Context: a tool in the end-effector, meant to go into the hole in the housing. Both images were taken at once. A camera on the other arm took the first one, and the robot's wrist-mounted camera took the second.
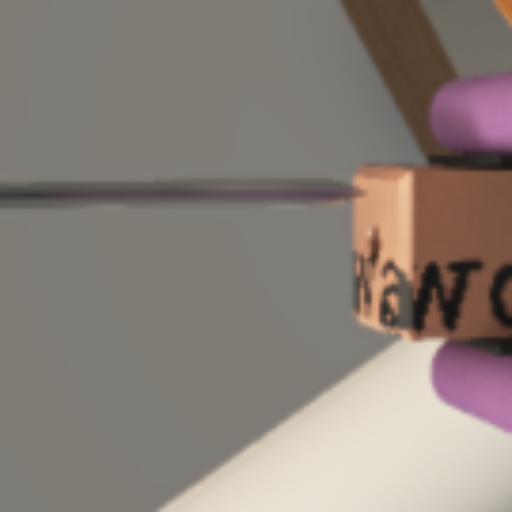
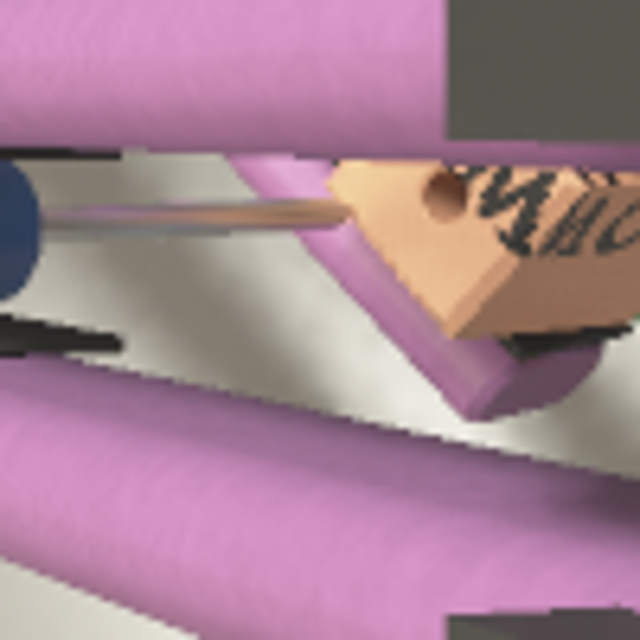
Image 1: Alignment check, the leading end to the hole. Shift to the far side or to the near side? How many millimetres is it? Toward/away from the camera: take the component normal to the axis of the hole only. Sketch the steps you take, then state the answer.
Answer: Image 1: leading end at [367, 192], hole at [373, 243]
Image 2: leading end at [357, 212], hole at [442, 197]
Let g be the gap along the axis, d the offset away from image 1's camera, and s the offset downward in image 1
s ≈ -4.3 mm
In image 1 it looks 0.5 mm out along the axis: 0.95 g + 0.31 d = 0.5
In image 2 it looks 5.4 mm out along the axis: 0.54 g - 0.6 d - 0.59 s = 5.4
Solving: g = 1.6 mm, d = -3.3 mm
Final answer: 3.3 mm to the far side
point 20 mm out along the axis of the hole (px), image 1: [142, 247]
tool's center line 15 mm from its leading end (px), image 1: [191, 193]
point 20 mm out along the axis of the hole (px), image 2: [255, 204]
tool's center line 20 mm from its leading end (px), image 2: [166, 220]
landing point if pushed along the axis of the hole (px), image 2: [371, 211]
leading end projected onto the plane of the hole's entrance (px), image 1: [384, 192]
